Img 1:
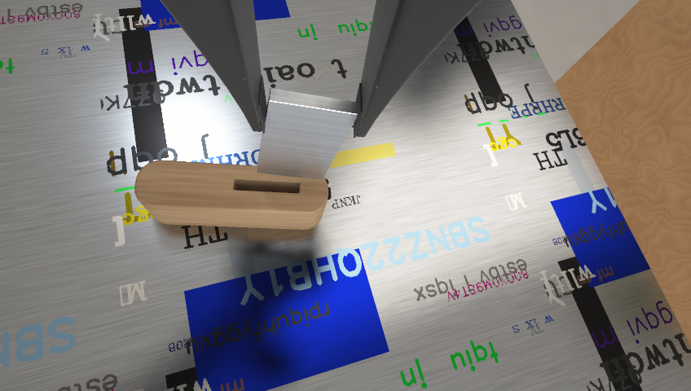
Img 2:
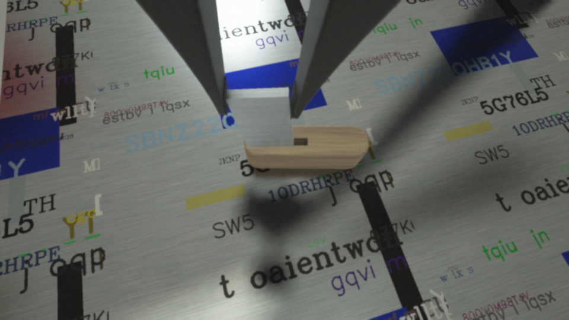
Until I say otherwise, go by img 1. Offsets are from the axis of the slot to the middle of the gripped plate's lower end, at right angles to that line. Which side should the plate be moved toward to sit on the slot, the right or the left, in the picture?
left

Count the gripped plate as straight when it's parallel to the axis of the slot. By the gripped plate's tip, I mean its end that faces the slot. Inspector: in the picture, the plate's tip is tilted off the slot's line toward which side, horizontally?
Left

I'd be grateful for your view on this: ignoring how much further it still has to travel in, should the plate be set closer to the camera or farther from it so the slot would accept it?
closer
